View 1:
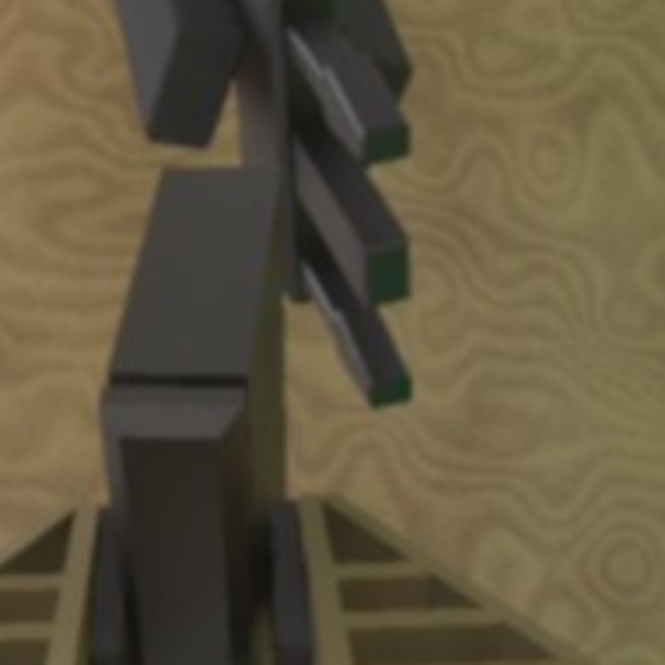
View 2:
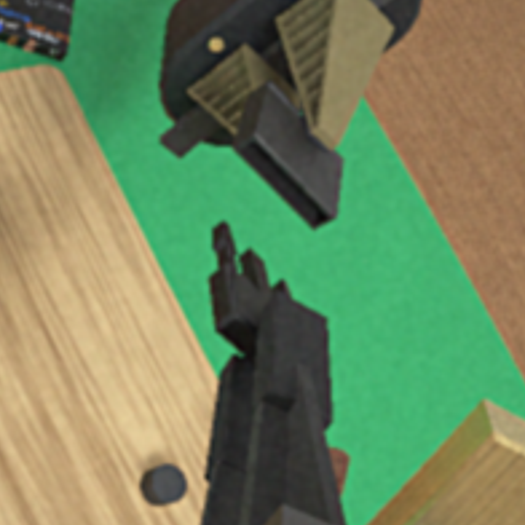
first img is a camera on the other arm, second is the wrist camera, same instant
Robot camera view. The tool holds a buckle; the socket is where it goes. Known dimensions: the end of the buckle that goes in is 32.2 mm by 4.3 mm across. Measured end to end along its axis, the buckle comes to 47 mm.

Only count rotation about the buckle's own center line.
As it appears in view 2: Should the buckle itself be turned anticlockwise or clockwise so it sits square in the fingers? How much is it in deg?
Anticlockwise, 21°
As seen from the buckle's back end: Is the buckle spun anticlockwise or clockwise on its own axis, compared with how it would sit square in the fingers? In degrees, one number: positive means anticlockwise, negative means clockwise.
-21
